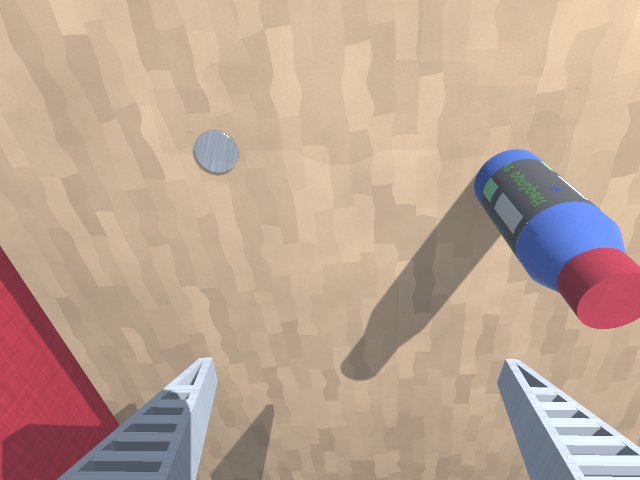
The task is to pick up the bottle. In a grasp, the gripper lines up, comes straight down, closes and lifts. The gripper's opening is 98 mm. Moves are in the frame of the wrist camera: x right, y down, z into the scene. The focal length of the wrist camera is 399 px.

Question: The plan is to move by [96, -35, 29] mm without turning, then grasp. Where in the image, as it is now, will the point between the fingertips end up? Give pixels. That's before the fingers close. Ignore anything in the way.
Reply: [583, 263]

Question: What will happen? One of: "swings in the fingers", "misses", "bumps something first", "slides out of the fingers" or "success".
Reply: success

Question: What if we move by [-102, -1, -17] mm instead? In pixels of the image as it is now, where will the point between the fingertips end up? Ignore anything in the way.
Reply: [23, 385]

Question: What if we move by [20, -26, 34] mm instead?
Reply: [396, 283]

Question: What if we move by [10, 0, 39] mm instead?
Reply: [370, 341]

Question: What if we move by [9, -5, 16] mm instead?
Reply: [376, 342]
